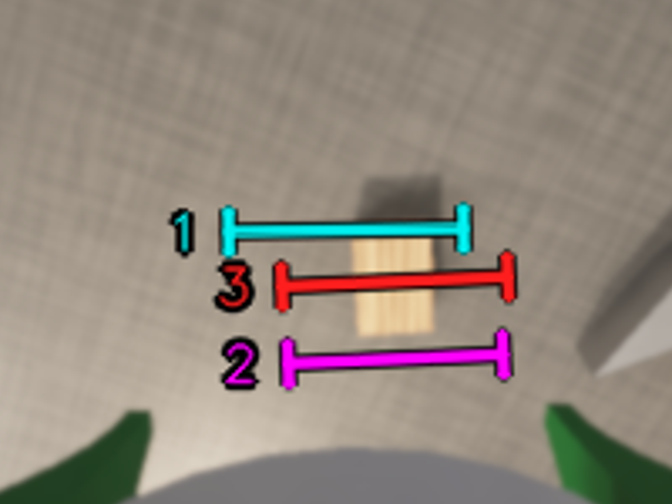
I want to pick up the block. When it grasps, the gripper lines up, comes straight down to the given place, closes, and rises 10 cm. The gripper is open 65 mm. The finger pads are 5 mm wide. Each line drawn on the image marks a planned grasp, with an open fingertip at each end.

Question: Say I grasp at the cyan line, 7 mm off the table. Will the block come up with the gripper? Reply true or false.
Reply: false
